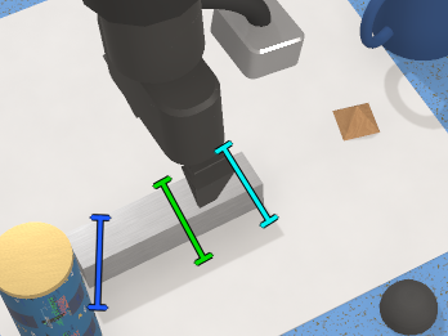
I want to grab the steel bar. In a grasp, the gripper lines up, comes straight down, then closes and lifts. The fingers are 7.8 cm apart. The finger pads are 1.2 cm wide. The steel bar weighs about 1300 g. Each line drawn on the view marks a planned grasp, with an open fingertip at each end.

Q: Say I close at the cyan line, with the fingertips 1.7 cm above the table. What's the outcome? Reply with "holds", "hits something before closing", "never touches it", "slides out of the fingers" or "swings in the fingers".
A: swings in the fingers
